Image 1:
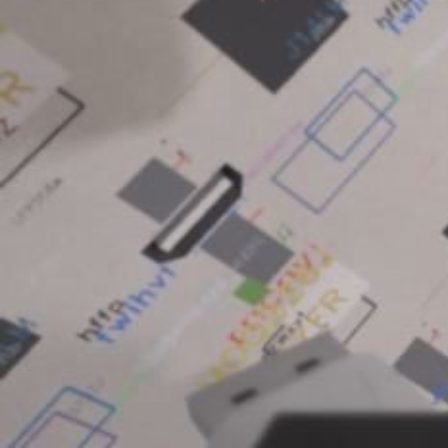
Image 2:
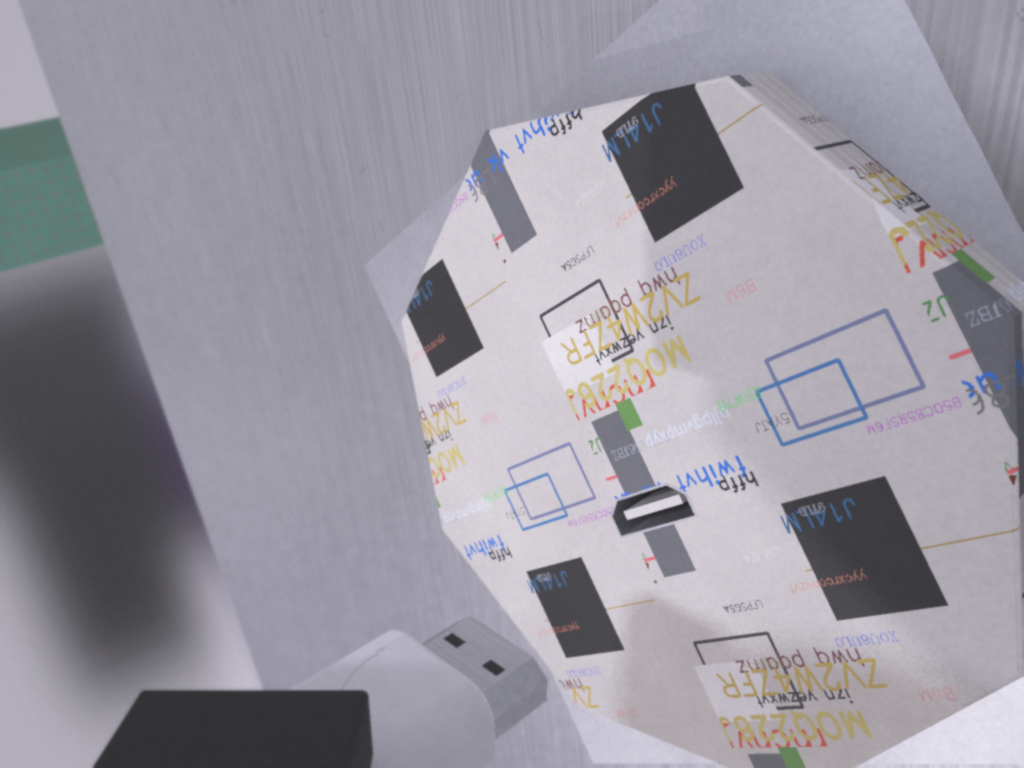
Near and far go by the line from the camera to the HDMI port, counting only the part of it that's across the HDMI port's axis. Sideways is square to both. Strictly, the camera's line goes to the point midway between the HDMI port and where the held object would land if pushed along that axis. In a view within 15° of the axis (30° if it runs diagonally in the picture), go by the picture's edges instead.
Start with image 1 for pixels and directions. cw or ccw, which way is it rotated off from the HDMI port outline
cw

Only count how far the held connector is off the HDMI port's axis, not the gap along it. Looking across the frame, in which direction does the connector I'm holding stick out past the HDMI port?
To the left.

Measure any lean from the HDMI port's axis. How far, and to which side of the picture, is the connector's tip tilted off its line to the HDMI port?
2° to the left

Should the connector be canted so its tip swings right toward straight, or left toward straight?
Right

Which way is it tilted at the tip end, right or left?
left
